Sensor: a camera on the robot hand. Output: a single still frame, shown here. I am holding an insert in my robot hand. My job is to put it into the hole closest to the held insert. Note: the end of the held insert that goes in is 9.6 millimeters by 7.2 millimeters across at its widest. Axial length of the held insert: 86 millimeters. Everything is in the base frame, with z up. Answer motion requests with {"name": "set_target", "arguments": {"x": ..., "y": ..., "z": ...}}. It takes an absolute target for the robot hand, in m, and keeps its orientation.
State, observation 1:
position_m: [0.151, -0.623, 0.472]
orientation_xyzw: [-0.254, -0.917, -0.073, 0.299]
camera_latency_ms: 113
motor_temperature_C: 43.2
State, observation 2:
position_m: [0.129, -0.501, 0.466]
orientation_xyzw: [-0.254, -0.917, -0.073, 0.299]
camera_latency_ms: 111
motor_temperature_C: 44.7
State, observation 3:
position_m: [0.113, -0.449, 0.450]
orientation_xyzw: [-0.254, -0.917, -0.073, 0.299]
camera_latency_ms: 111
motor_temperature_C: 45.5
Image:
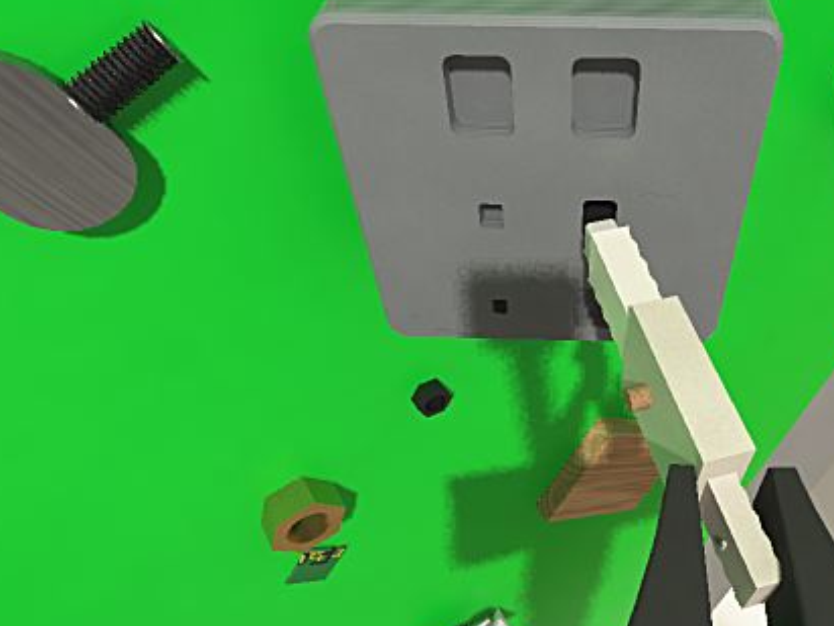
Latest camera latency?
111 ms
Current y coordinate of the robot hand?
-0.449
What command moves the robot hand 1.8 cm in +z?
{"name": "set_target", "arguments": {"x": 0.113, "y": -0.449, "z": 0.468}}
